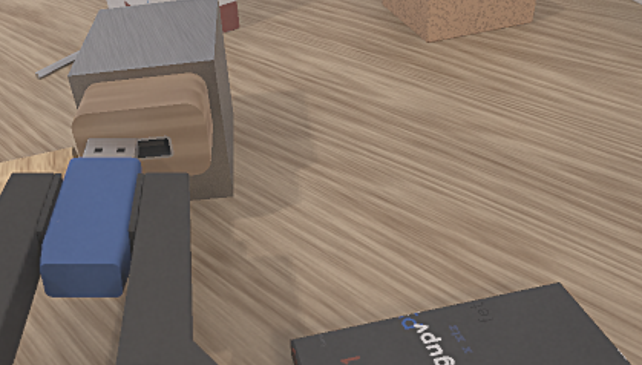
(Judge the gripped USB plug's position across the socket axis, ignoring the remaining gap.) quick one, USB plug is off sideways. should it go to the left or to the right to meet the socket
to the right
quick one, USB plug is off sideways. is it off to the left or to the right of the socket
to the left
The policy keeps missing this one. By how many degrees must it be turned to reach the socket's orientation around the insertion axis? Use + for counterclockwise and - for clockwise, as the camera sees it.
8°
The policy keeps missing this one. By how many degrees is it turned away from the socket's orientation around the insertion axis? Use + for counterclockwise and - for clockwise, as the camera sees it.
-8°
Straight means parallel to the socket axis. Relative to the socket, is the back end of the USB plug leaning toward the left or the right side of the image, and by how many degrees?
Toward the right side, 2 degrees
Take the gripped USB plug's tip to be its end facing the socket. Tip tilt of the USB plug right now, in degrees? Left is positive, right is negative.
+2°
